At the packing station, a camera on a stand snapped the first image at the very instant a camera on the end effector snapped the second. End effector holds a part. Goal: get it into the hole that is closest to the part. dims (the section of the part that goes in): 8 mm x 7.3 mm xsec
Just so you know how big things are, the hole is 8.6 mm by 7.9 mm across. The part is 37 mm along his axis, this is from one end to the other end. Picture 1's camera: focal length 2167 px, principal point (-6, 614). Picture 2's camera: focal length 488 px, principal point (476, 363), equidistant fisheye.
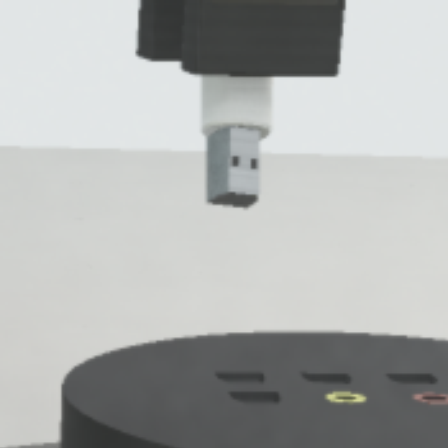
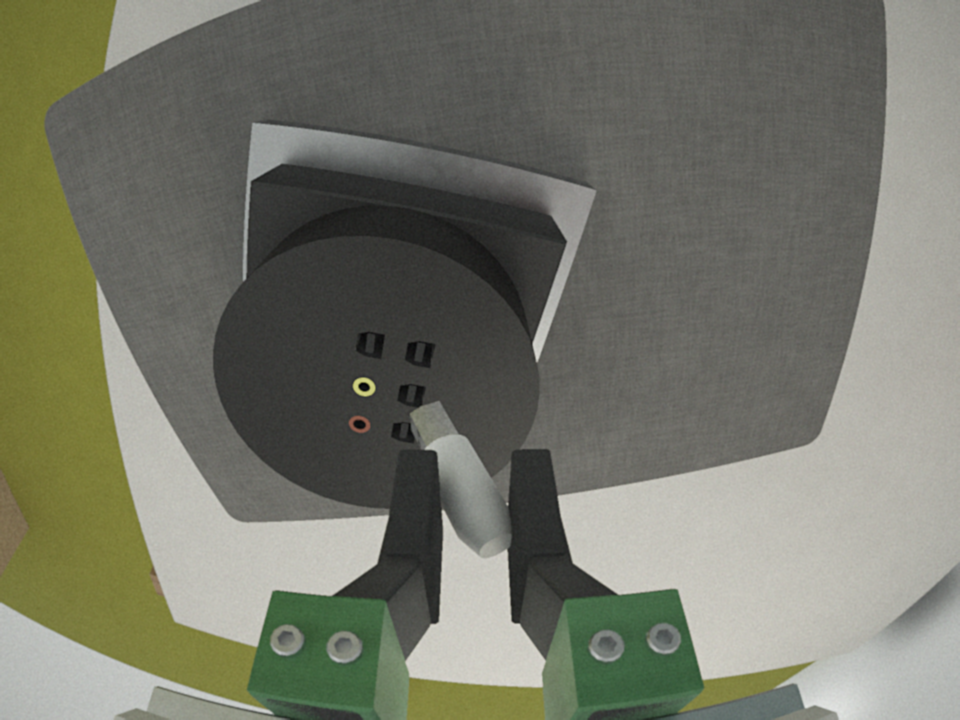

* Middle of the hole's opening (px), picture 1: (241, 377)
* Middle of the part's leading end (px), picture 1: (235, 200)
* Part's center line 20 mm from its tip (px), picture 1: (237, 88)
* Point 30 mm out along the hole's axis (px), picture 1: (252, 206)
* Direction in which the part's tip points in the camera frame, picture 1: [-0.03, 0.99, -0.10]
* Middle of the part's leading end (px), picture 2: (424, 416)
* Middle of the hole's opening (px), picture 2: (419, 353)
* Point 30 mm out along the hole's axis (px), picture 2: (411, 421)
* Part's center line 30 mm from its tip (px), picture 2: (480, 517)
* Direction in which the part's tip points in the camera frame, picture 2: [-0.43, -0.60, 0.68]
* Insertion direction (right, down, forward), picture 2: [-0.03, -0.55, 0.84]
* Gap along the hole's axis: 30.4 mm
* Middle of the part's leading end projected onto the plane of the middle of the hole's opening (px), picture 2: (430, 348)
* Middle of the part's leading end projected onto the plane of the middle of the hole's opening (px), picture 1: (225, 373)

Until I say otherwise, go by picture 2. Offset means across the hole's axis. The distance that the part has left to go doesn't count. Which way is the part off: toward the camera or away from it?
Toward the camera, 2.2 mm.

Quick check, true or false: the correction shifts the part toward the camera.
False

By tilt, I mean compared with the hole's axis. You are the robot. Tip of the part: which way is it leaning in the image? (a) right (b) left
b

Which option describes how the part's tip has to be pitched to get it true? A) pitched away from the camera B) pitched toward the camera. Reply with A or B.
A

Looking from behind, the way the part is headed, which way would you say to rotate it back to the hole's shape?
Clockwise.

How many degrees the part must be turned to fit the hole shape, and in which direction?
14° clockwise
